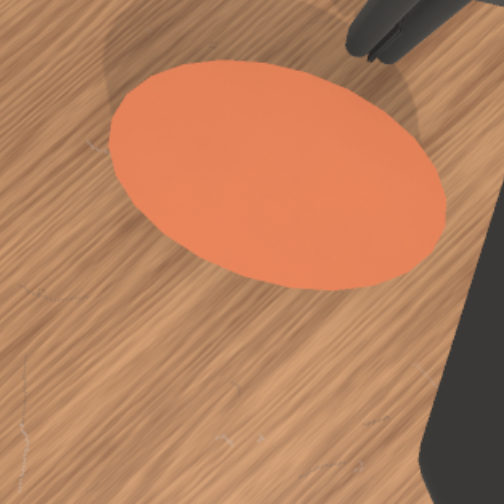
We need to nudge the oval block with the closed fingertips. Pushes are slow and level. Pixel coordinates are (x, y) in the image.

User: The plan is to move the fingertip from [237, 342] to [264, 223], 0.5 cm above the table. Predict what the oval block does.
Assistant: It slides along with almost no turn.

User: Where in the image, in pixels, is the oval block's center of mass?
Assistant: [273, 173]
